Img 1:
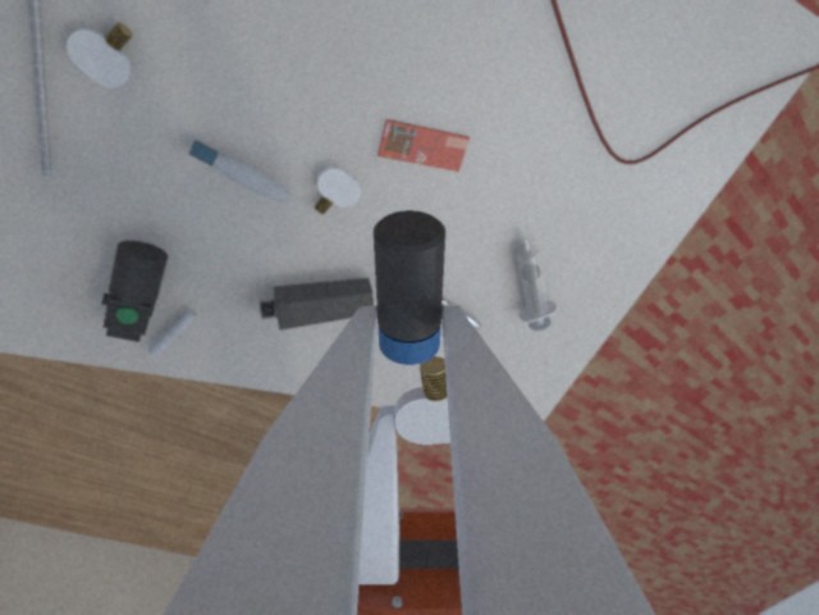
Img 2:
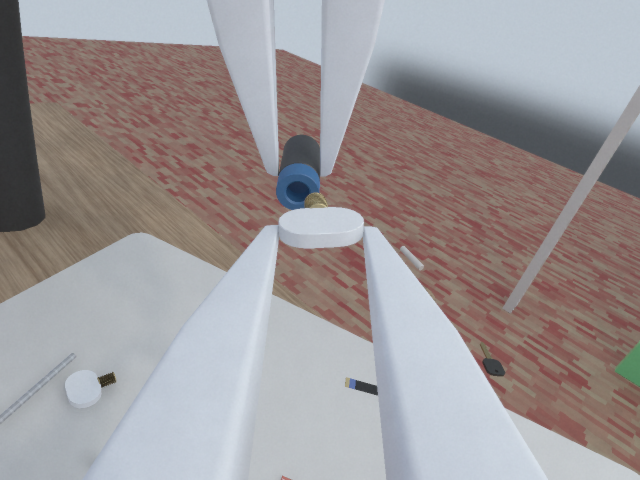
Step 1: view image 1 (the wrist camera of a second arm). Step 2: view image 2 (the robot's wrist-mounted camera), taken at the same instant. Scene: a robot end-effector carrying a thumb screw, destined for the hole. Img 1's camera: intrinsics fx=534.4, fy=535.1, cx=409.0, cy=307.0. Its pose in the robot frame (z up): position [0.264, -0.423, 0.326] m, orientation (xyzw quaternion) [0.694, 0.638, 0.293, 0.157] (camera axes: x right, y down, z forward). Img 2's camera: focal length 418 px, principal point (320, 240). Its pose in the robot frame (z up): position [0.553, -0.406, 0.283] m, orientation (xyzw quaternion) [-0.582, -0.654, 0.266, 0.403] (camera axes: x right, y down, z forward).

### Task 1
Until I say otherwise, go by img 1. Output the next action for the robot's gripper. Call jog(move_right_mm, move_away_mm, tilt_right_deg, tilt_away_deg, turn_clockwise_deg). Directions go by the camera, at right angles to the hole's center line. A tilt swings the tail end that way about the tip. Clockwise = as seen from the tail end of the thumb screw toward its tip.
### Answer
jog(-8.2, 0.6, -7, 8, 0)
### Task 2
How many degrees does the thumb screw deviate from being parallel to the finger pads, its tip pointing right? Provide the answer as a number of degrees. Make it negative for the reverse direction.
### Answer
-6.8
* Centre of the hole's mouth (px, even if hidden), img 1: (409, 343)
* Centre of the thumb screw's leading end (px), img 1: (433, 364)
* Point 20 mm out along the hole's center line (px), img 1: (409, 383)
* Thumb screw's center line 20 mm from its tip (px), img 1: (438, 408)
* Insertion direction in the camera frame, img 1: [0.00, -0.75, -0.66]
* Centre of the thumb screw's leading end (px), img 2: (315, 202)
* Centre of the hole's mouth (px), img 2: (297, 193)
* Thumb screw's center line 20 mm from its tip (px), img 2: (320, 222)
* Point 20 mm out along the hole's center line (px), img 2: (295, 217)
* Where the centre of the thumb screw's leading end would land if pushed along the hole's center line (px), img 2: (315, 191)
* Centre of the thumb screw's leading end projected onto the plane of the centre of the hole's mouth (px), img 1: (434, 345)
